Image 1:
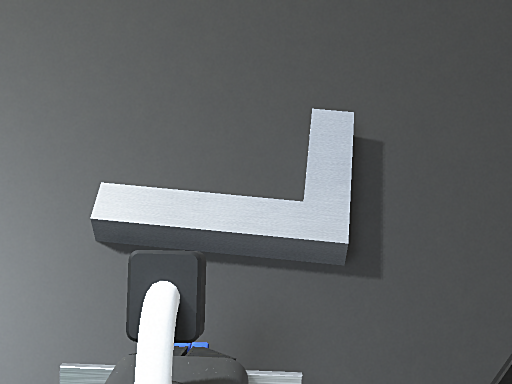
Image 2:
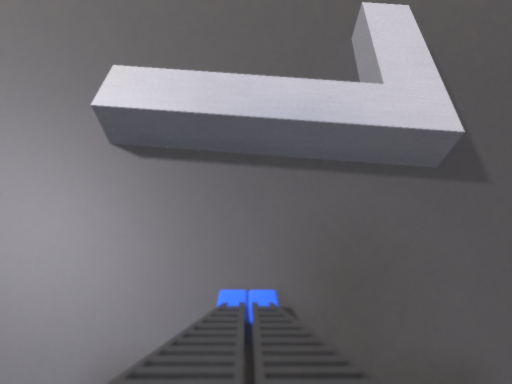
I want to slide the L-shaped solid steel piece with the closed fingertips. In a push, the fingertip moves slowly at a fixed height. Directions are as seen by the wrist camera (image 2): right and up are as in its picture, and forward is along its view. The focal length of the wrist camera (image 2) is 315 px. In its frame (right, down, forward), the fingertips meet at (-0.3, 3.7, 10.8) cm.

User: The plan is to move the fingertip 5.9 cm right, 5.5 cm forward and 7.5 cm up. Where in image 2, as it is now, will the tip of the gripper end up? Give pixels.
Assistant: (364, 119)

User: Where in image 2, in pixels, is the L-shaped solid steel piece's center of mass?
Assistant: (319, 94)

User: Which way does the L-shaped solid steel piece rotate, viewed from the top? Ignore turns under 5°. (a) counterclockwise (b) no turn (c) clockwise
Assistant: a
